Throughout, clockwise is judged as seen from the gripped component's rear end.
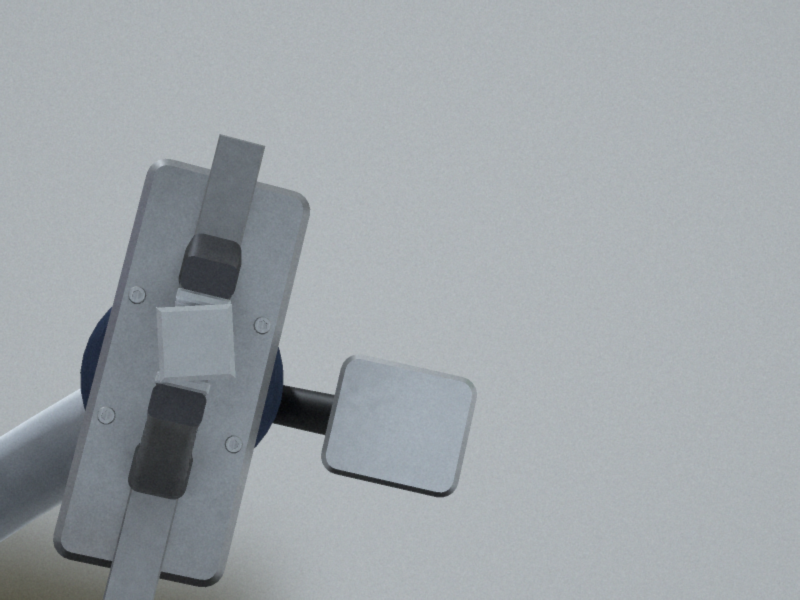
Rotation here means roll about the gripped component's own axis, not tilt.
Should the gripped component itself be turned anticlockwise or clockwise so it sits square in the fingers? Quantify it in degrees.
17° anticlockwise

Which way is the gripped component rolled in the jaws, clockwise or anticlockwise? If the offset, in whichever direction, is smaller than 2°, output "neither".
clockwise
